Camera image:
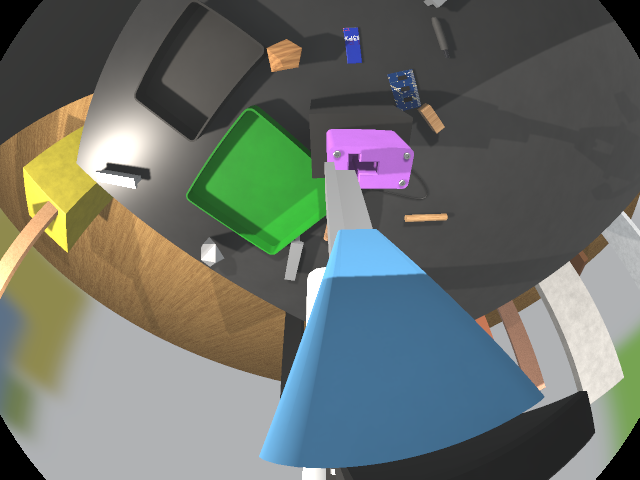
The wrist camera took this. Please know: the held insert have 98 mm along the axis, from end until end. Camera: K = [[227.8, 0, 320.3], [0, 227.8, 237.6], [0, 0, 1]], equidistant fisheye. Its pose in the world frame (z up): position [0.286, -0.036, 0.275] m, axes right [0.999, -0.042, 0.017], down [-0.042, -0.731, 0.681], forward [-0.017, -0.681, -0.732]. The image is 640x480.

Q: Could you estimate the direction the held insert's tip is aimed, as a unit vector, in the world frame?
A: [0.00, 0.00, -1.00]

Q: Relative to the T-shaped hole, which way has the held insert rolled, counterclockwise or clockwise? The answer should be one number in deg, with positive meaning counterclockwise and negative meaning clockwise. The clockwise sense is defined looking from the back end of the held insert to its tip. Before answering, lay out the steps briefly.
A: Across its tip, its midline runs from (324, 175) to (354, 175)
Matched to the T-shaped hole, that would run from (324, 175) to (354, 175)
So it's rolled about 0°
Answer: 0

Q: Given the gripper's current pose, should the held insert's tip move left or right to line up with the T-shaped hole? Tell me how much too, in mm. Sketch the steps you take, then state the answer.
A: Tip at (339, 175), T-shaped hole at (363, 168)
Gap along the axis ≈ 12.4 mm
Pushed straight in, it lands at (338, 167)
Its miss has a component of 24.0 px left
Scale that way ≈ 1.43 px/mm
Offset = 24.0 / 1.43 = 16.8 mm
Answer: right, 16.8 mm

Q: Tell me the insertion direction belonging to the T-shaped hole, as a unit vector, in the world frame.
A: [0.00, 0.00, -1.00]

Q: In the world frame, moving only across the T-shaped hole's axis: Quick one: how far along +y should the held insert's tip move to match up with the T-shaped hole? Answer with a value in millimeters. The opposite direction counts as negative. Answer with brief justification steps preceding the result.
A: Move right ≈ 16.8 mm, along [0.96, 0.28, 0.00]
Move farther from the camera ≈ 6.2 mm, along [0.28, -0.96, 0.00]
y: 16.8 × 0.28 + 6.2 × -0.96 = -1.2 mm
Answer: -1.2

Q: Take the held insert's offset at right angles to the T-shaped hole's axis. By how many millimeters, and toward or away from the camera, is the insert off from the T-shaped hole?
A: 6.2 mm toward the camera.

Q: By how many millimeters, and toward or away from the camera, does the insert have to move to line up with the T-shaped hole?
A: 6.2 mm away from the camera.

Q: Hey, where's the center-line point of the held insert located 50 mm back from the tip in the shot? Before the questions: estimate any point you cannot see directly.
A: (348, 224)

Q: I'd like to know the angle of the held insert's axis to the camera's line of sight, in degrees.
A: 28 degrees

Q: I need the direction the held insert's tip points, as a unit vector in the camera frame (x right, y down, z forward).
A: [-0.02, -0.68, 0.73]

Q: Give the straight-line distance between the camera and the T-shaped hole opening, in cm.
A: 16.3 cm
